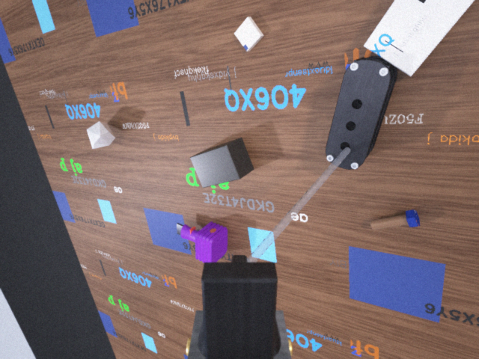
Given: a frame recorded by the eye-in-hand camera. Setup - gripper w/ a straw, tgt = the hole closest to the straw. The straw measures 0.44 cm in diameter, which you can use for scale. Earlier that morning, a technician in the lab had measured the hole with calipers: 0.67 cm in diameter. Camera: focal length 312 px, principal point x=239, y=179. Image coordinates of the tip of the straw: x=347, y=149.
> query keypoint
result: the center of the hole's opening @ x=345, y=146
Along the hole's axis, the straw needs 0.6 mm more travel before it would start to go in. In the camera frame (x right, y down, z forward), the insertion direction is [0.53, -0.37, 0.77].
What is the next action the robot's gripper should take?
Tilt the straw's rear end 6 deg right and 11 deg toward the top of the picture, pivoting on its tip. Move the straw 2.3 mm left and 2.1 mm toward the top of the picture. Then guide it straight in.
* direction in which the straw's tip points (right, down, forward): [0.60, -0.51, 0.62]
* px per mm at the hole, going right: 1.4
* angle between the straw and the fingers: 41 deg
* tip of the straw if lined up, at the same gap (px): x=344, y=146
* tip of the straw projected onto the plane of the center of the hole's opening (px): x=347, y=149
